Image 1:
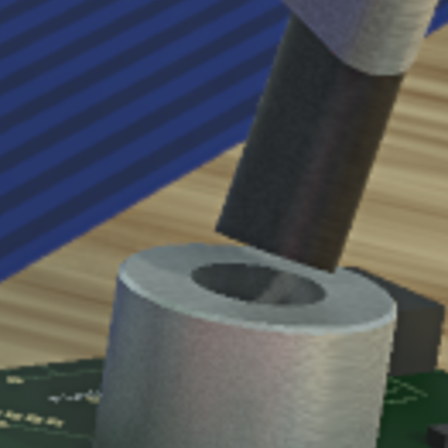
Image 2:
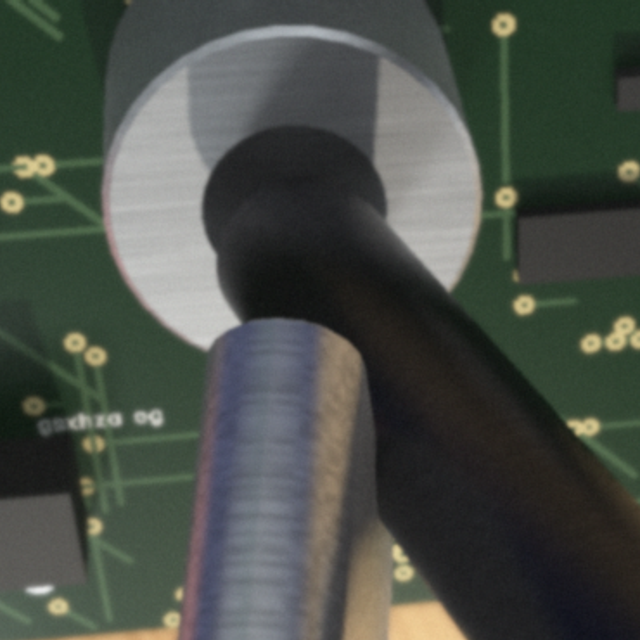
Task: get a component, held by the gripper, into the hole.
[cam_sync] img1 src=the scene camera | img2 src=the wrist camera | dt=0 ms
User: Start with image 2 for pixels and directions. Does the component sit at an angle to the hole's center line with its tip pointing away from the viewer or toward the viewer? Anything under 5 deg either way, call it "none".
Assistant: none
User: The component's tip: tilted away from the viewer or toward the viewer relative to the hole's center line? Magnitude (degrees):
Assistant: away, 1 deg
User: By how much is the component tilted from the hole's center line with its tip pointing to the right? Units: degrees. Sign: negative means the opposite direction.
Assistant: -17
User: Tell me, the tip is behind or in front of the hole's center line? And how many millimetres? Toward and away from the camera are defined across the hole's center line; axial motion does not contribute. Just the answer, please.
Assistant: behind, 1.2 mm
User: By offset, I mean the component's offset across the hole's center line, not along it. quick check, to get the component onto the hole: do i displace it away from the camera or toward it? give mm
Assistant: toward the camera, 1.2 mm
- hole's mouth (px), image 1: (258, 284)
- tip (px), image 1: (274, 252)
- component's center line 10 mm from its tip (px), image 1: (319, 124)
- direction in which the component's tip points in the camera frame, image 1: [-0.33, 0.94, 0.01]
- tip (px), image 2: (299, 256)
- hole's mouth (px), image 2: (295, 211)
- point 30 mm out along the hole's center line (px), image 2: (335, 535)
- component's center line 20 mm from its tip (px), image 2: (442, 435)
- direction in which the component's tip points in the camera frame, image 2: [-0.41, -0.57, 0.71]
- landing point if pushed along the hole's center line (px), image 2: (296, 231)
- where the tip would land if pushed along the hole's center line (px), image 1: (269, 289)
